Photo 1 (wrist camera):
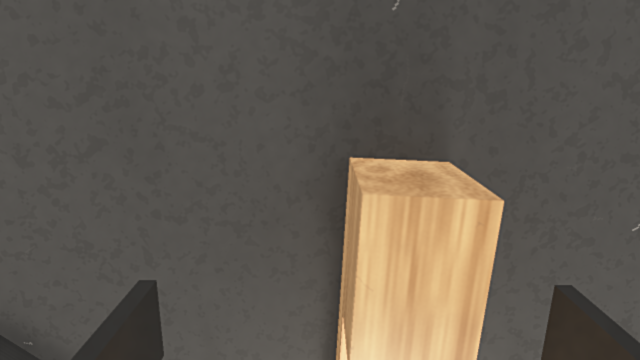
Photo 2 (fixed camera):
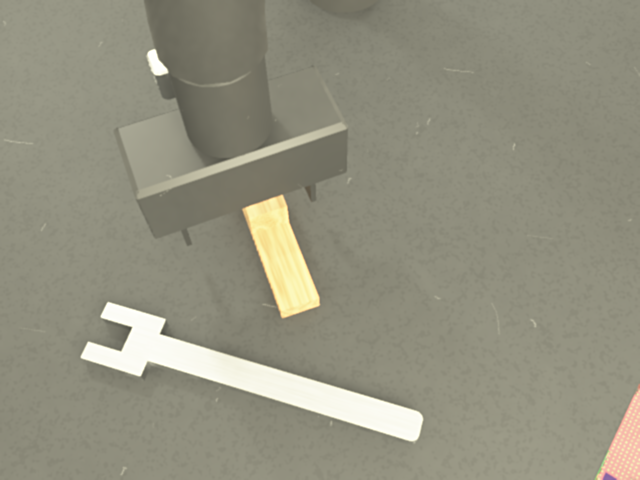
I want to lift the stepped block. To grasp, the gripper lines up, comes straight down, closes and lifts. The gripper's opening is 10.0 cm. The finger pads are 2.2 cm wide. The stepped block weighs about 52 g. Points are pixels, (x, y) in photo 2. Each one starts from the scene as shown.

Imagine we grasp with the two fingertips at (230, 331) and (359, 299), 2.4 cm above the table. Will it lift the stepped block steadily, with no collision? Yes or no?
No

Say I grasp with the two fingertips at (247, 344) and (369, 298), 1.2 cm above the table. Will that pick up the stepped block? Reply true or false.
false

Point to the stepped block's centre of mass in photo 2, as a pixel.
(269, 225)

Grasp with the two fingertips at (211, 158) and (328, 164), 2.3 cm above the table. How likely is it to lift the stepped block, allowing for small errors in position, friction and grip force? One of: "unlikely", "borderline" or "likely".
unlikely

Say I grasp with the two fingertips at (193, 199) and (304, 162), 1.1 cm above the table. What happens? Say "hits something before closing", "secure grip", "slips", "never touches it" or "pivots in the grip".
secure grip

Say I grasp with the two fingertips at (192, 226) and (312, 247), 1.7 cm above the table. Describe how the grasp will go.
It slips out as the fingers close.

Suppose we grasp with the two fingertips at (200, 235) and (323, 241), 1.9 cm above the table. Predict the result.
It slips out as the fingers close.

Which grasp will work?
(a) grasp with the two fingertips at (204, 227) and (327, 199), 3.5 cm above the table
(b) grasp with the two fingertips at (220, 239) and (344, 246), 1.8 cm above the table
(a)
